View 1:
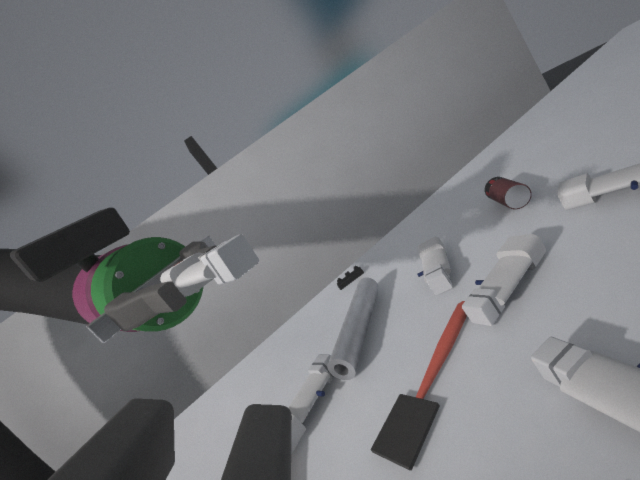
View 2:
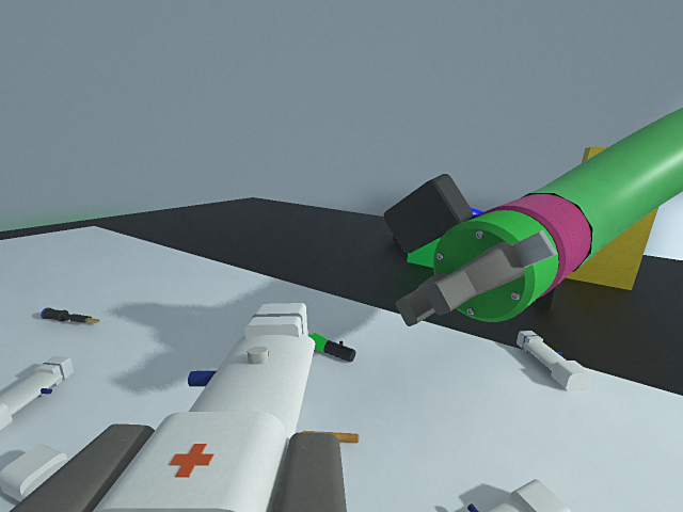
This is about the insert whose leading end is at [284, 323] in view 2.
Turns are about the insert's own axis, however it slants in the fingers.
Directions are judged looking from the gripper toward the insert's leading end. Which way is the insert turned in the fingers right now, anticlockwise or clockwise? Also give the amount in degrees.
5 degrees anticlockwise

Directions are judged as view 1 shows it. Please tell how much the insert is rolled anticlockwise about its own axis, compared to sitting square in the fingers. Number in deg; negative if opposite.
-5
